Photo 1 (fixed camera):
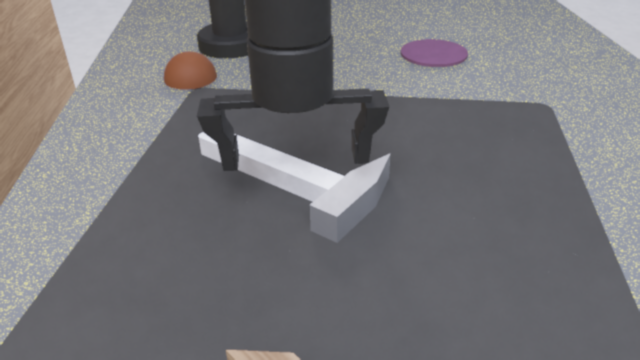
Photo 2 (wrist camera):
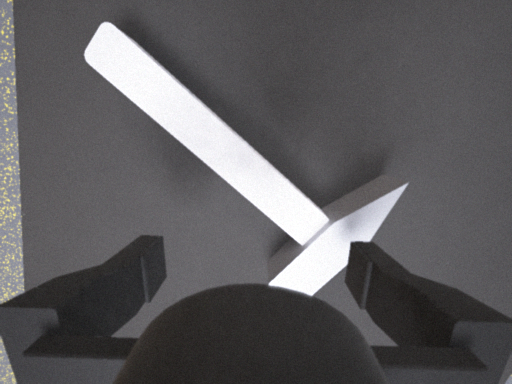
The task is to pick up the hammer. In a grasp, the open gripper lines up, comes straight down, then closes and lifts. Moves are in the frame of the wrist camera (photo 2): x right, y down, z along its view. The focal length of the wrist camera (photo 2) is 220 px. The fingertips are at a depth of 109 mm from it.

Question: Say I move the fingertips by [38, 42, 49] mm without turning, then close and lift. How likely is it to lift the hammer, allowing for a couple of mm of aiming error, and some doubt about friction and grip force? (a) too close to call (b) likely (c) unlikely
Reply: c
